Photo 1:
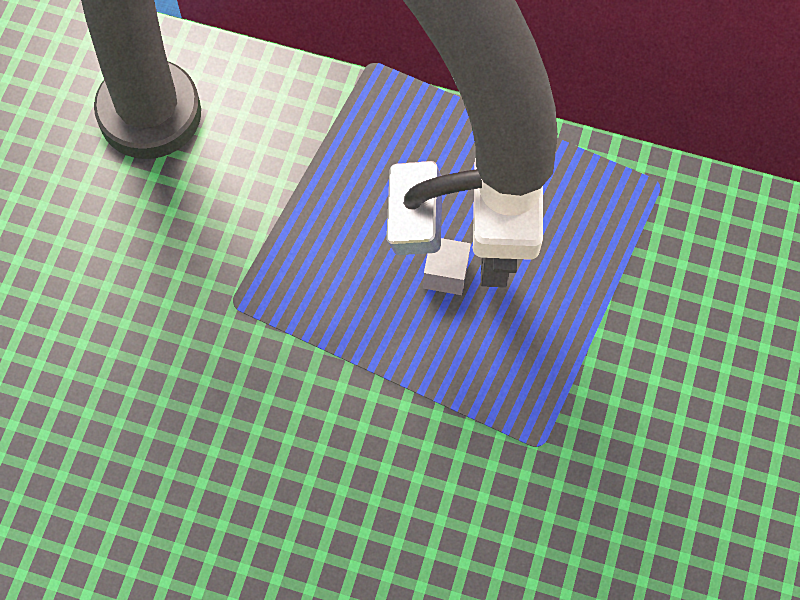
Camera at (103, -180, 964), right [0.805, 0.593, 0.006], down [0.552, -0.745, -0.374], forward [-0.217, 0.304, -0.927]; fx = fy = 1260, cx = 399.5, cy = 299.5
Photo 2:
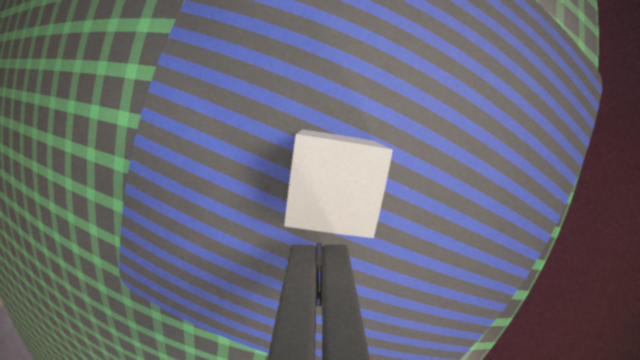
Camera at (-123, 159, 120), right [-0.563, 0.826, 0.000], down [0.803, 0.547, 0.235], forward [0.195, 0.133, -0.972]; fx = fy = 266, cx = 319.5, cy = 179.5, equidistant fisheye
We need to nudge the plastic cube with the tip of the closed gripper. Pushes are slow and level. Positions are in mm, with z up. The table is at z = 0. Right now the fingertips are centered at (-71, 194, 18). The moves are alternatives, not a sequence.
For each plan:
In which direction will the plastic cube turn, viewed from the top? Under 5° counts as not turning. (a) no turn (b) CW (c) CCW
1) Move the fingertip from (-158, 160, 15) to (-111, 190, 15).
b
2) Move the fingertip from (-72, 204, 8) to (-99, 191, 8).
c
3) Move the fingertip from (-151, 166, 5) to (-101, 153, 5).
c
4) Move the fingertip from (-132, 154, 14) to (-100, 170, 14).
c
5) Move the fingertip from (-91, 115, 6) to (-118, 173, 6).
b
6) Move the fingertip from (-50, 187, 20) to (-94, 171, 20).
b
